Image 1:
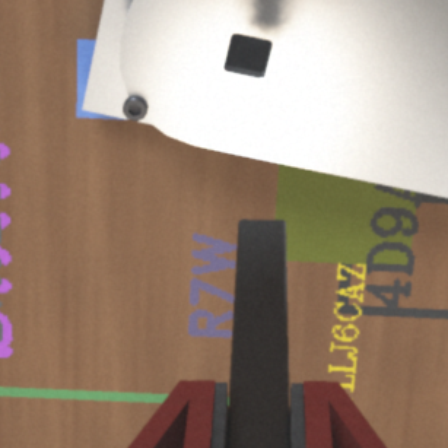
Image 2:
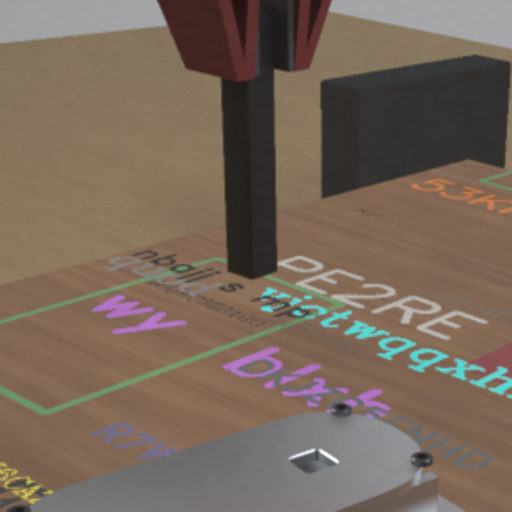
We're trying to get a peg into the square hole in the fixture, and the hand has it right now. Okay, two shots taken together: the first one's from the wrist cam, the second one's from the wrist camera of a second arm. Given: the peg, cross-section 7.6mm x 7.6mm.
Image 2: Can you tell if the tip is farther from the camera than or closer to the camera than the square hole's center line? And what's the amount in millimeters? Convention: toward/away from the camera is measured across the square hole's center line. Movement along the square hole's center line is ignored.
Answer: 7 mm farther

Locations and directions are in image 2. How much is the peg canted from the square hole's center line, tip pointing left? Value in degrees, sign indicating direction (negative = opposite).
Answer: 0

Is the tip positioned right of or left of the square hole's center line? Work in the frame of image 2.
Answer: Left

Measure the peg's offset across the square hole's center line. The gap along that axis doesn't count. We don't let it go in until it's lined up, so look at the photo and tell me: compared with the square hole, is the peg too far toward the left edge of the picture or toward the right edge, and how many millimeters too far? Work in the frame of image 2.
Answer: Toward the left edge, 12 mm

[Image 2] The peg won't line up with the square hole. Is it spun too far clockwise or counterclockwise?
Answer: It's spun 12° too far counterclockwise.

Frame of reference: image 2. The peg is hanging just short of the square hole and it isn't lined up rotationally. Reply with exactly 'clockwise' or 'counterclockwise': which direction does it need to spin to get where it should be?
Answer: clockwise

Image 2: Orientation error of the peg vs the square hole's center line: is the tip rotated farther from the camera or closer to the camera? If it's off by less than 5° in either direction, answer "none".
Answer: none

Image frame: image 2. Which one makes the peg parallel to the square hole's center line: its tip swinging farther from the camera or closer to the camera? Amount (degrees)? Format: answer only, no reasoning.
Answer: 0°
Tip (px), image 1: [261, 240]
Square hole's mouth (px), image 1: [248, 56]
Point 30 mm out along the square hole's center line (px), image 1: [244, 129]
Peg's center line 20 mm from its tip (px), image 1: [260, 319]
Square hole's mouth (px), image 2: [313, 460]
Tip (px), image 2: [252, 271]
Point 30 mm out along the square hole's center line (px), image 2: [312, 335]
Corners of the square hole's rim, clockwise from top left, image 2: [287, 459], [317, 448], [338, 462], [308, 473]
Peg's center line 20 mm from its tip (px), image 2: [250, 177]
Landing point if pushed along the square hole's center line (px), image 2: [257, 446]
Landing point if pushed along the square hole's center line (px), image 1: [263, 121]

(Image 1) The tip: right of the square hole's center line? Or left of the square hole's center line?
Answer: Right

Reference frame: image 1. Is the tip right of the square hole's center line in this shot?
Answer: Yes
